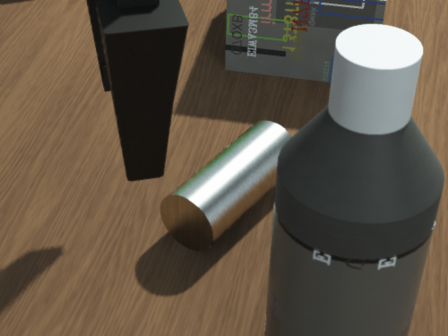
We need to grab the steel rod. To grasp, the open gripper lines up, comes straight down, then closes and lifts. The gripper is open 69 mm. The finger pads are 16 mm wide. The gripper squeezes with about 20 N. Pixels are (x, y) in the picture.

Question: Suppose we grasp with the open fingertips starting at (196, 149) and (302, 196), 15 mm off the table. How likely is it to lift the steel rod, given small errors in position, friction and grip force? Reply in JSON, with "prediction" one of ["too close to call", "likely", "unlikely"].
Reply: {"prediction": "likely"}
